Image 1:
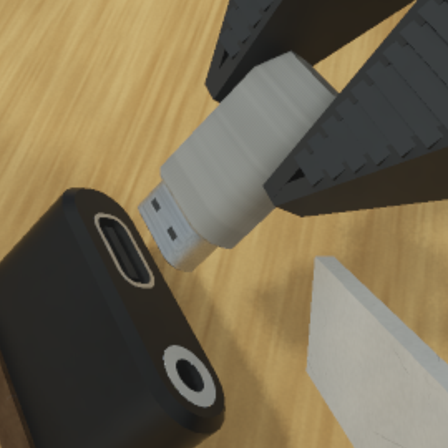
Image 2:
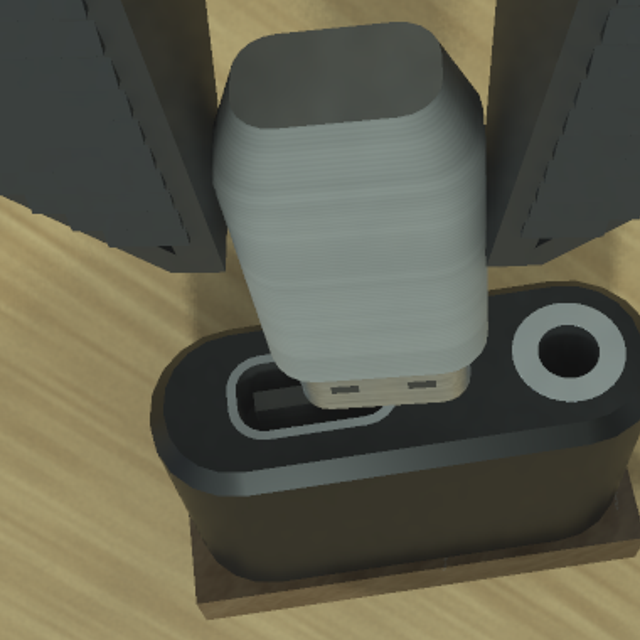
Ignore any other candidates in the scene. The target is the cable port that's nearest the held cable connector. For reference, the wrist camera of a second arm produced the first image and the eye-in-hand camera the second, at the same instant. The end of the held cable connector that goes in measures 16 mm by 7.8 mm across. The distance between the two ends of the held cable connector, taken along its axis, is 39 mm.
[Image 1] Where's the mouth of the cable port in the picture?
(124, 249)
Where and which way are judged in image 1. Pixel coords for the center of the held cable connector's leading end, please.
(164, 238)
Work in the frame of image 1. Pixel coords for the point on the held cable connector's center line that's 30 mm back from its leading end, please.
(283, 118)
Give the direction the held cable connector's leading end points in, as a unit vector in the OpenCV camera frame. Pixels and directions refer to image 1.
[-0.61, 0.70, 0.37]
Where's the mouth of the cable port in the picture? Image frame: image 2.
(311, 389)
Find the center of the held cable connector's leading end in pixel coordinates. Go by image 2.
(386, 371)
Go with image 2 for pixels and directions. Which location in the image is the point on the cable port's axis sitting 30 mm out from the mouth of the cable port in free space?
(279, 225)
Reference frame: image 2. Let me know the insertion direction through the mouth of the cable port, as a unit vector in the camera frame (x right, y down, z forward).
[0.07, 0.40, 0.92]
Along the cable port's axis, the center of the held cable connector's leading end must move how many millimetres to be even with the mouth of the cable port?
12 mm
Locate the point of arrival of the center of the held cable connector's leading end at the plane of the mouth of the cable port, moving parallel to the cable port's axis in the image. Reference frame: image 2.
(389, 427)
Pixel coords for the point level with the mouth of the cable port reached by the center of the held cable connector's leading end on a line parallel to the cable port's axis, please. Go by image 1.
(120, 279)
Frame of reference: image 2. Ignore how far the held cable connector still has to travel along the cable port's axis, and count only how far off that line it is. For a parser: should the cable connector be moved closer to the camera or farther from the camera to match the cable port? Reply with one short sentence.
It should be moved farther from the camera.
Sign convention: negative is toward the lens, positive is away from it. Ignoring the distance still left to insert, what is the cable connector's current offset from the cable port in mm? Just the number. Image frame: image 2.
-6
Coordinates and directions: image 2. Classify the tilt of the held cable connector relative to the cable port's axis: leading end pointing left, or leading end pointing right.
right
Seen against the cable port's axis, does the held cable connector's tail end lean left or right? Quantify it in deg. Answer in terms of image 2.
left, 3 deg
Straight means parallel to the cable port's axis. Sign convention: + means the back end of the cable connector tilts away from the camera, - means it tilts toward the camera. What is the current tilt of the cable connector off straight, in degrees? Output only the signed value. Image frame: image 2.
+2
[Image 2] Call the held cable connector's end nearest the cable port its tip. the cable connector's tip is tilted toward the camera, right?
yes
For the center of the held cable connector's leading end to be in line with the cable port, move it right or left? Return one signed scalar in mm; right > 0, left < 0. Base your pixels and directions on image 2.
-8
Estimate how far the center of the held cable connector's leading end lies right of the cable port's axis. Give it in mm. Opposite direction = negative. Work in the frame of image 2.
8
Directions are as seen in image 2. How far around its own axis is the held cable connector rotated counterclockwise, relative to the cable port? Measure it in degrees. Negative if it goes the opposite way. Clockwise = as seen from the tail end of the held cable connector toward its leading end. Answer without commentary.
-7
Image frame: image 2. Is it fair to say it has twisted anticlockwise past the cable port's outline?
No
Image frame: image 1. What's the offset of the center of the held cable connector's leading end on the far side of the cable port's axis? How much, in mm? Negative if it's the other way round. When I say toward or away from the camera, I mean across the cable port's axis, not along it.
-9
